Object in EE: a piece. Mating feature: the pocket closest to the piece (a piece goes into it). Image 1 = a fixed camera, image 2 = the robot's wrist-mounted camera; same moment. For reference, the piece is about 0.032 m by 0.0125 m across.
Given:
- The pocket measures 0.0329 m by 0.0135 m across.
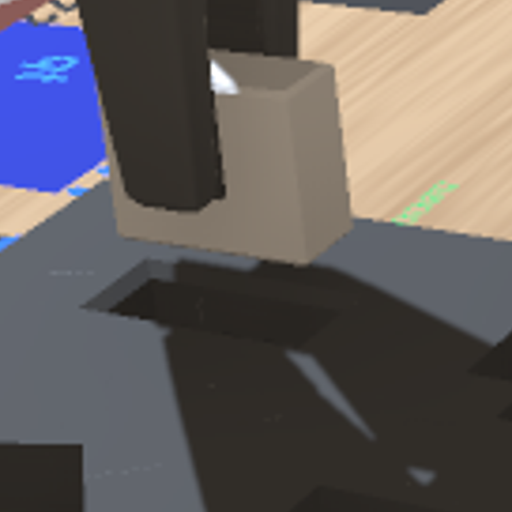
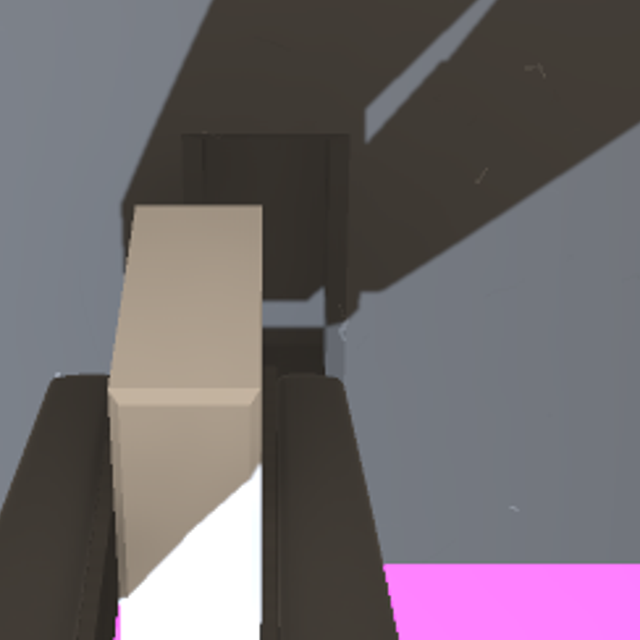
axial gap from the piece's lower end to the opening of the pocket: 7.1 mm

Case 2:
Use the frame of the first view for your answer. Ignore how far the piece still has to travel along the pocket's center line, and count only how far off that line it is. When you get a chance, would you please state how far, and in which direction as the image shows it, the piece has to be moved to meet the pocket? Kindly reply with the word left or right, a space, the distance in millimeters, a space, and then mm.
left 3.3 mm
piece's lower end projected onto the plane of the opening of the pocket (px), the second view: (205, 284)
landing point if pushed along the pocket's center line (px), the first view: (240, 281)

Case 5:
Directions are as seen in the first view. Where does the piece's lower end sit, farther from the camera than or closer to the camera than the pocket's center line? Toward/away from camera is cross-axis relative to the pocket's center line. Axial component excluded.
farther

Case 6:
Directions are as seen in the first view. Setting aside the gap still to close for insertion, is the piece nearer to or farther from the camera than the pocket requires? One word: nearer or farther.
farther
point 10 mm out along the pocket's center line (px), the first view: (211, 237)
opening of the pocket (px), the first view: (219, 301)
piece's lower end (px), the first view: (235, 237)
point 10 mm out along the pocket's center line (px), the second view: (265, 344)
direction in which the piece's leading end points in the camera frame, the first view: [0.13, 0.91, 0.39]
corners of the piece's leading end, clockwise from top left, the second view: (145, 207), (253, 207), (254, 441), (154, 441)
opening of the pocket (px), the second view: (266, 280)
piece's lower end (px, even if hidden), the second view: (202, 329)
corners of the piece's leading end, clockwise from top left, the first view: (127, 239), (168, 209), (345, 235), (306, 266)
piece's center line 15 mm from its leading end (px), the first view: (222, 140)

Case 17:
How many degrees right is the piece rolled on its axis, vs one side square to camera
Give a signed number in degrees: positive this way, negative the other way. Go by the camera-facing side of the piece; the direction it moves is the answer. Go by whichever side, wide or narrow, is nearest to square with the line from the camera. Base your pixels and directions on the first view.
-35.4
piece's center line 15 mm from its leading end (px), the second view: (194, 440)

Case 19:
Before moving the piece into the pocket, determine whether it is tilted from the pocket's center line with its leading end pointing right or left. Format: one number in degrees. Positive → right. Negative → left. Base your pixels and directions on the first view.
+0.7
